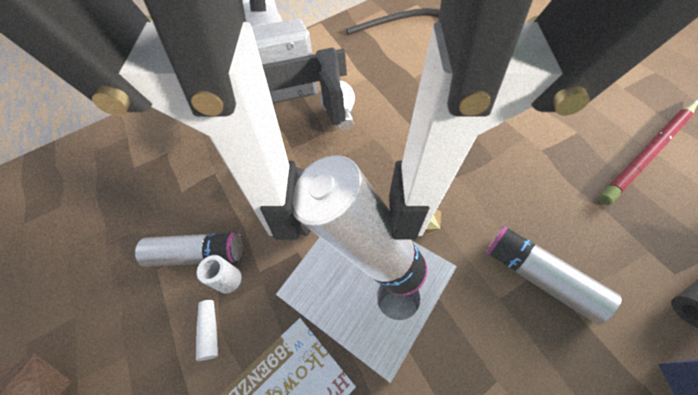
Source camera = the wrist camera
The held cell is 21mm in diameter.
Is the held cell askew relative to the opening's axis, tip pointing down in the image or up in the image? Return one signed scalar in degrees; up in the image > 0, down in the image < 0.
-3

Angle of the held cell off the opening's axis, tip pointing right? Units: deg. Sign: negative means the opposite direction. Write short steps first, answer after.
Tip at (403, 270)
50 mm back along its center line: (354, 220)
If it were straight, that would be at (406, 221)
The difference has a component of 51.8 px left
At about 3.35 px/mm, that's 51.8 / 3.35 = 15.5 mm
Its upper end leans asin(15.5 / 50) = 18° that way, so its tip points right
Answer: 18

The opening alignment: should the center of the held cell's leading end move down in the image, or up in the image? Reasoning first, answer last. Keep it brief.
Tip at (403, 270), opening at (398, 297)
Gap along the axis ≈ 38.6 mm
Pushed straight in, it lands at (401, 292)
Its miss has a component of 5.3 px up in the image
Scale that way ≈ 1.94 px/mm
Offset = 5.3 / 1.94 = 2.7 mm
Answer: down

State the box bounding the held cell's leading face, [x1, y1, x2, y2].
[379, 247, 427, 295]

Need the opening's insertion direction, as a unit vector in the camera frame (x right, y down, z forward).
[0.12, 0.48, 0.87]
